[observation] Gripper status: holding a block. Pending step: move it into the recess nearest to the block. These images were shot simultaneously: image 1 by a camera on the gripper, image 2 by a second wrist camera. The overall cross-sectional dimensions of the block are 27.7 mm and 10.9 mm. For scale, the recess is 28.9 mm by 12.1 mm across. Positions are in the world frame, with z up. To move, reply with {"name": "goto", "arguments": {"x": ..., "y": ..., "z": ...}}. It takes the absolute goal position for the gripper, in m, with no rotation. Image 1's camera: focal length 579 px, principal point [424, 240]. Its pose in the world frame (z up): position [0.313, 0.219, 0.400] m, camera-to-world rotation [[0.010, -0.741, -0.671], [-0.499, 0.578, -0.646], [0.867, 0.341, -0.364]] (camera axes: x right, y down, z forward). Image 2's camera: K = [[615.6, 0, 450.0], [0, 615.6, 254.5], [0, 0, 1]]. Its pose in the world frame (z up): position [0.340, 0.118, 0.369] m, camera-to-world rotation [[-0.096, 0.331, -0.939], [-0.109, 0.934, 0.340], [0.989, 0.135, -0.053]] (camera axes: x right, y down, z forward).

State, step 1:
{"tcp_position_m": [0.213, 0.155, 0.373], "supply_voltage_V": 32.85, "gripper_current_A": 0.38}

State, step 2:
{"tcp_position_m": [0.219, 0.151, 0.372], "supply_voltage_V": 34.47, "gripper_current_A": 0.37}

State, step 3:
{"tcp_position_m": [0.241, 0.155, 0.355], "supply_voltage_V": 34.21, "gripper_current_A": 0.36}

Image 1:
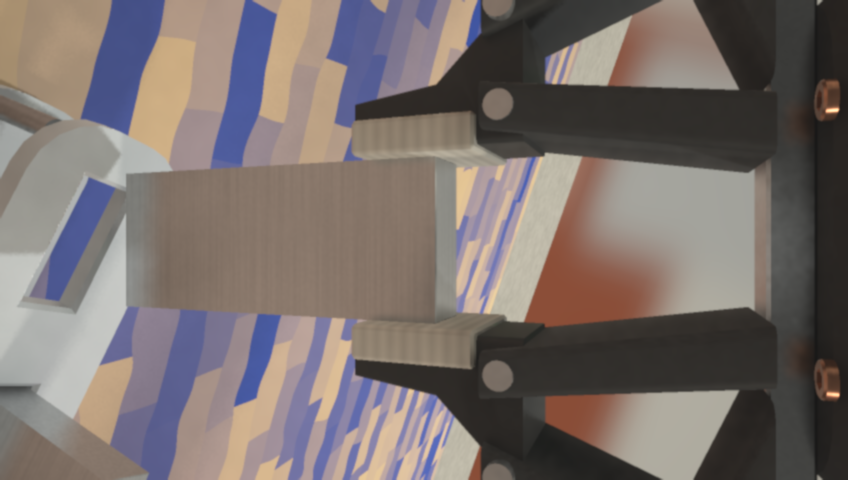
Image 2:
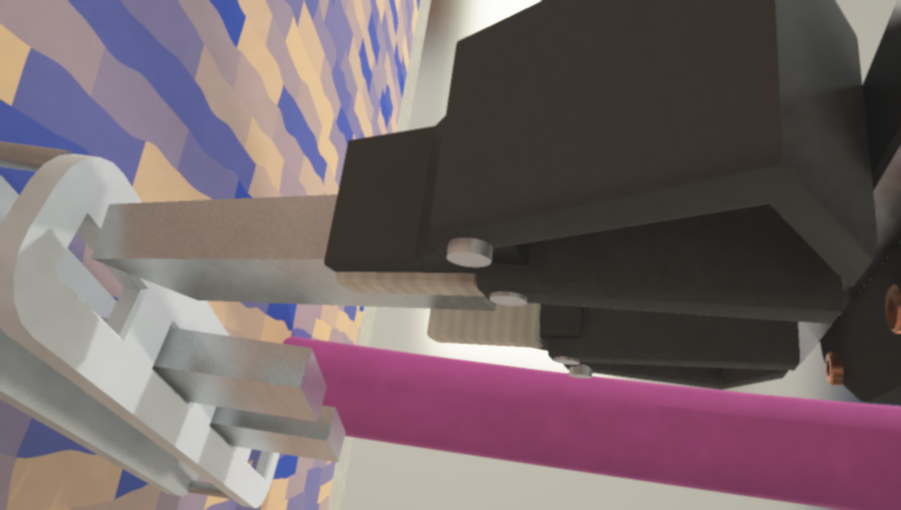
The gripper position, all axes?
[0.241, 0.155, 0.355]
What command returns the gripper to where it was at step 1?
{"name": "goto", "arguments": {"x": 0.213, "y": 0.155, "z": 0.373}}
